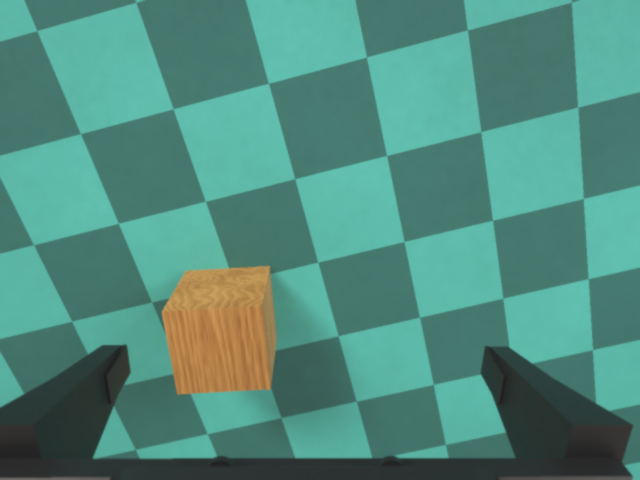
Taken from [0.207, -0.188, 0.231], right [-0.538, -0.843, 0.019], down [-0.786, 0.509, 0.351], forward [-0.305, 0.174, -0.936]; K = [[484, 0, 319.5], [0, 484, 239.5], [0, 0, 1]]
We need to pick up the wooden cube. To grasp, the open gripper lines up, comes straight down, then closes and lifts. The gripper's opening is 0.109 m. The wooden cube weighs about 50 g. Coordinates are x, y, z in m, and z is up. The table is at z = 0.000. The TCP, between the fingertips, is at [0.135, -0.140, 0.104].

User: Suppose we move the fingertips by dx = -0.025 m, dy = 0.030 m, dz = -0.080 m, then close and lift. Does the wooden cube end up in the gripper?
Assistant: Yes.
